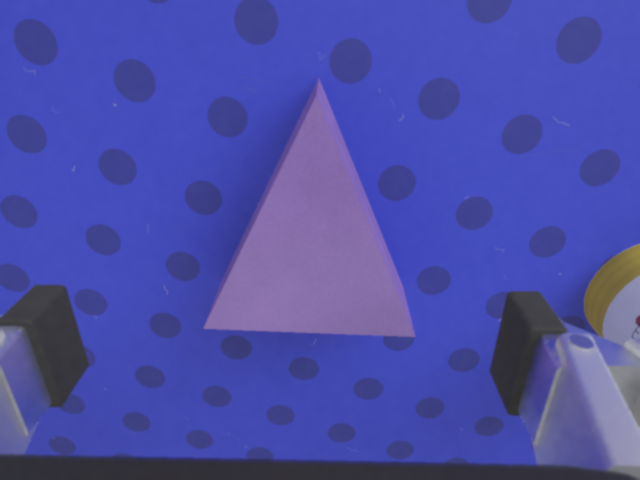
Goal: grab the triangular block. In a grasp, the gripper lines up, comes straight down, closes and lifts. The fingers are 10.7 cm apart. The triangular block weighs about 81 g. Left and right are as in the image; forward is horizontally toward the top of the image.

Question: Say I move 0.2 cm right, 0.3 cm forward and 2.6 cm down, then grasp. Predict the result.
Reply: The fingers miss it, and close on air.

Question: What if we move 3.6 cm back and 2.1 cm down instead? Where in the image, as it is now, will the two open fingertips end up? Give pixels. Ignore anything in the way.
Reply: [135, 372] and [457, 377]

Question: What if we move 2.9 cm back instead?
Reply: [103, 409] and [478, 415]
